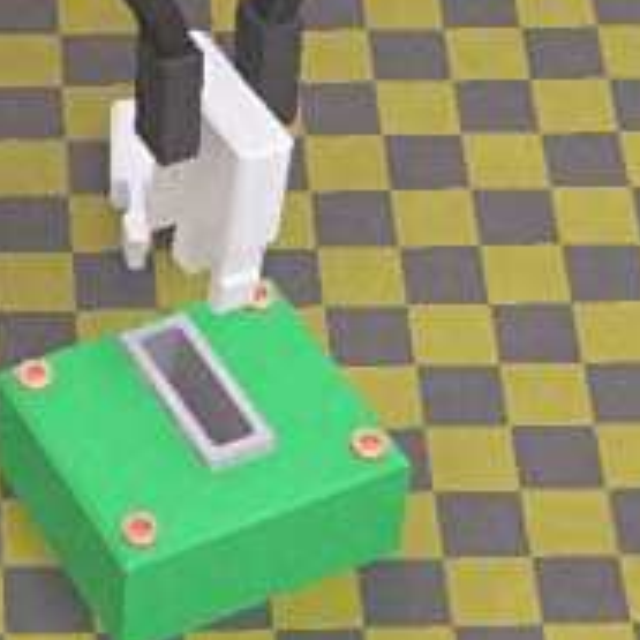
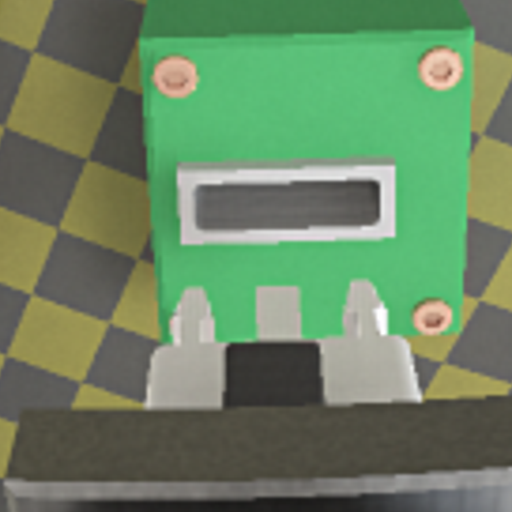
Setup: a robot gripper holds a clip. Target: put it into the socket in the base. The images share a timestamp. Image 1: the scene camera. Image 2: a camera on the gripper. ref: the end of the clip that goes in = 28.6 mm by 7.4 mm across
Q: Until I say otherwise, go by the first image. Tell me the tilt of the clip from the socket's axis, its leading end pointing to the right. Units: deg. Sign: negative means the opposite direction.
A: -3
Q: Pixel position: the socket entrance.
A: (196, 385)
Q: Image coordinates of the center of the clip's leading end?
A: (198, 261)
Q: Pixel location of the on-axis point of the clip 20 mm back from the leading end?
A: (210, 176)
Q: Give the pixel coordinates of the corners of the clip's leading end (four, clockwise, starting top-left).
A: (144, 220), (180, 209), (253, 302), (216, 314)
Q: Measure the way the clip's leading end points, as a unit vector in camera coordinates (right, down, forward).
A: [-0.07, 0.72, 0.69]
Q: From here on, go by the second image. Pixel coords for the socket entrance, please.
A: (287, 205)
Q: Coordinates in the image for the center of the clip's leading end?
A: (278, 307)
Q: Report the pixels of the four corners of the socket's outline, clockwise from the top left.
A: (192, 184), (381, 178), (380, 226), (194, 231)
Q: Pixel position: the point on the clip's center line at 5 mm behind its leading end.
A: (279, 325)
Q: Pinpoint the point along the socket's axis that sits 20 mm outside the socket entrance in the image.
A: (291, 271)
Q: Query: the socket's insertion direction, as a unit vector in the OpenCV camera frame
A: [-0.01, -0.28, 0.96]
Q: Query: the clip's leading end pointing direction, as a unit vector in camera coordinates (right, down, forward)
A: [-0.01, -0.22, 0.98]
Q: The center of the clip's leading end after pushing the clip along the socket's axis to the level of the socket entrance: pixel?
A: (274, 205)
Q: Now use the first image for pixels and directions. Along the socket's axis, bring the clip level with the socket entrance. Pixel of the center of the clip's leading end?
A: (191, 377)
